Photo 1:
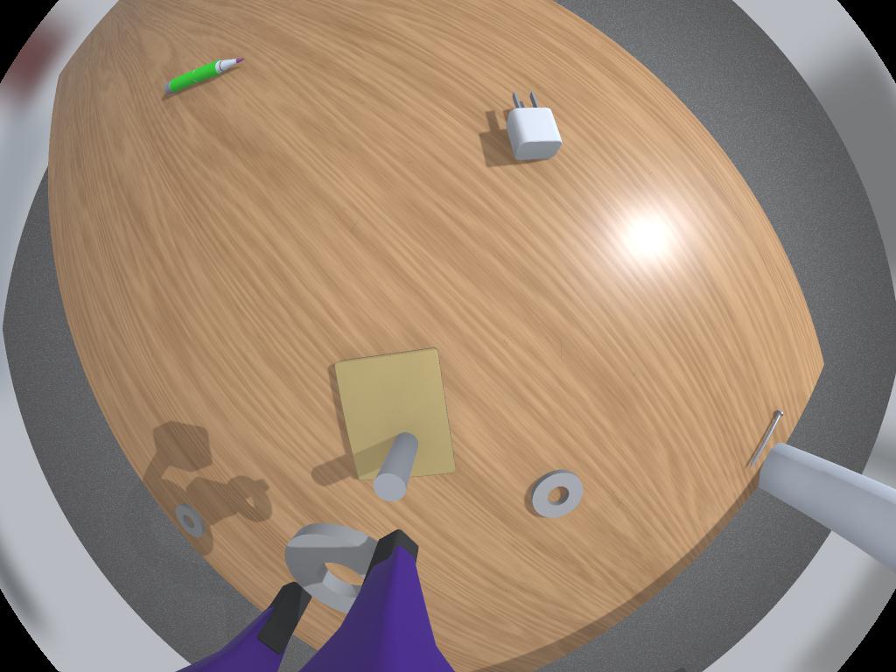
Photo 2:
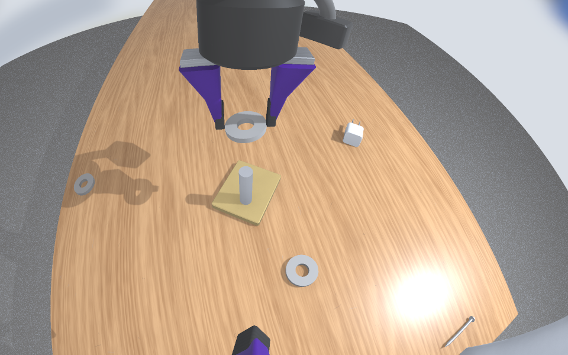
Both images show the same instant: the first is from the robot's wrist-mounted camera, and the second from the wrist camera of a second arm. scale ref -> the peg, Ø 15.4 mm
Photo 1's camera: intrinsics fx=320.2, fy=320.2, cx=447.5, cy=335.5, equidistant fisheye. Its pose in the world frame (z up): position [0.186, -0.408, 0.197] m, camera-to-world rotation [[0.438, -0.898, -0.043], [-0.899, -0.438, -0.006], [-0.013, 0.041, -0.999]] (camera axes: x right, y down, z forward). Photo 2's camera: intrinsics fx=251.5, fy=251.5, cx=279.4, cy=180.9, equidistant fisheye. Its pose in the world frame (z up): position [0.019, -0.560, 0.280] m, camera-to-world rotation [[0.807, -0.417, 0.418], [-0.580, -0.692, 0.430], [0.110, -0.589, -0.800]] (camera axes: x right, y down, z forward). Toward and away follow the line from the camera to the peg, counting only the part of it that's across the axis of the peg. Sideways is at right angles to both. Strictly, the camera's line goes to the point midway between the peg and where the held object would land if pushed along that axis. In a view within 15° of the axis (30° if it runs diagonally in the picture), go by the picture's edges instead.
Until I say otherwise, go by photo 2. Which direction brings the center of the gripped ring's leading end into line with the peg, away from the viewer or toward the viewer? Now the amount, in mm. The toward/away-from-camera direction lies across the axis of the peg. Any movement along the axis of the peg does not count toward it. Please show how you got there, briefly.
Photo 2: leading end at (245, 128), peg at (245, 171)
Photo 1: leading end at (348, 568), peg at (389, 487)
Let g be the gap along the axis, d the offset away from photo 2's camera, and s the offset to the right in photo 2
s ≈ -0.4 mm
In photo 2 it looks 39.2 mm out along the axis: 0.62 g + 0.78 d = 39.2
In photo 1 it looks 29.6 mm out along the axis: 0.52 g - 0.5 d - 0.69 s = 29.6
Solving: g = 59.4 mm, d = 3.1 mm
=> 3.1 mm toward
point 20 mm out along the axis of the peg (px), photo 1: (380, 510)
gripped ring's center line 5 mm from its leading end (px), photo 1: (342, 579)
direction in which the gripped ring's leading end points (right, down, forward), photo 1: [0.10, -0.11, 0.99]
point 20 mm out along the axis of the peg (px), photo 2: (245, 159)
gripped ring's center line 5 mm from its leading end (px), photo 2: (245, 124)
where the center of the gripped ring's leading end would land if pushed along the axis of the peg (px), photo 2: (245, 169)
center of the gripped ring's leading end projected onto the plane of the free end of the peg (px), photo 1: (384, 482)
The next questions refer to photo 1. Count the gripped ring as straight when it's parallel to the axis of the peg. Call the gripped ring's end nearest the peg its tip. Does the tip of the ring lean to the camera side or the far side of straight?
It leans to the camera side, by 6°.
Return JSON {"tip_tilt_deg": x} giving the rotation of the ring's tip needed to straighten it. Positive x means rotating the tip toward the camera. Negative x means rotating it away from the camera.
{"tip_tilt_deg": -6}
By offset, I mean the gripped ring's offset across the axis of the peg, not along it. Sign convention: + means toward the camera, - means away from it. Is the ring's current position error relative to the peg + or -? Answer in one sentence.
The error is +.
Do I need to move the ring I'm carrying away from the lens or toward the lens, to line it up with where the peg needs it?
I need to move it away from the lens.
